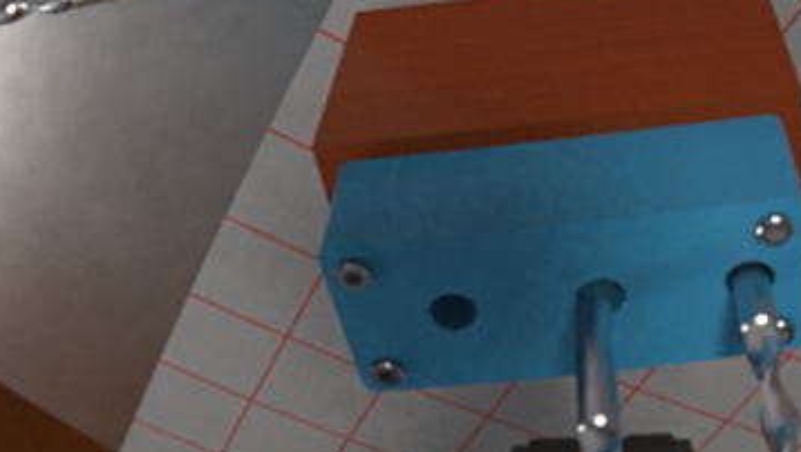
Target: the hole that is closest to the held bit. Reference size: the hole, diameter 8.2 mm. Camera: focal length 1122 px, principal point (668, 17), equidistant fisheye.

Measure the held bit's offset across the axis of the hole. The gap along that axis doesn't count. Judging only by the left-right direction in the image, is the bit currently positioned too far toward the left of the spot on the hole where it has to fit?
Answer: Yes
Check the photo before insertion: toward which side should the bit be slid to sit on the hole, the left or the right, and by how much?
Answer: The right, 2 mm
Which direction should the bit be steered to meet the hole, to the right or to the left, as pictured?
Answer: It should be steered to the right.
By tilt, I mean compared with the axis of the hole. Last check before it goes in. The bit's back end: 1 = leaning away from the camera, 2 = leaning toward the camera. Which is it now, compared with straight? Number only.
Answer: 2
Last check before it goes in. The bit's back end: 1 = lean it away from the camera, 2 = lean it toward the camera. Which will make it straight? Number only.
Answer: 1
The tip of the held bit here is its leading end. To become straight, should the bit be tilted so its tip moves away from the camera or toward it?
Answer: It should be tilted so its tip moves toward the camera.
